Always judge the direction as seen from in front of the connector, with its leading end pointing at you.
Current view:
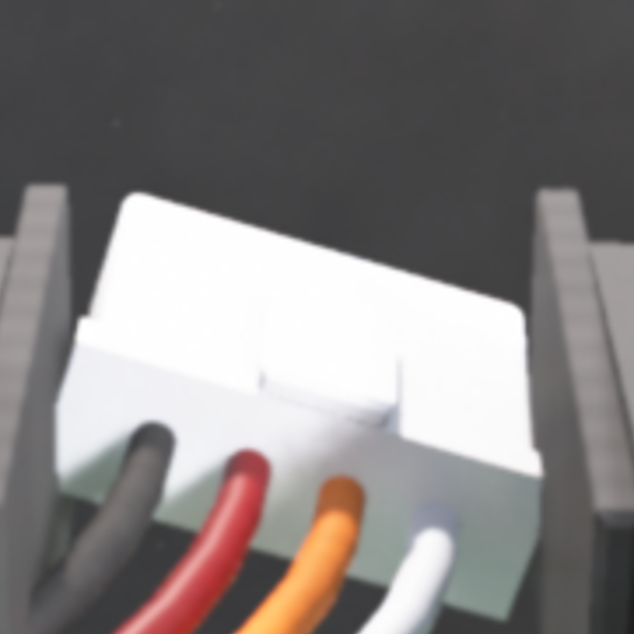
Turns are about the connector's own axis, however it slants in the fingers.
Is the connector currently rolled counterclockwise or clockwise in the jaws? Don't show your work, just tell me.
Counterclockwise

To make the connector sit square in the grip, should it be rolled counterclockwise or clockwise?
Clockwise

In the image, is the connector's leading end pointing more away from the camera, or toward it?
Away
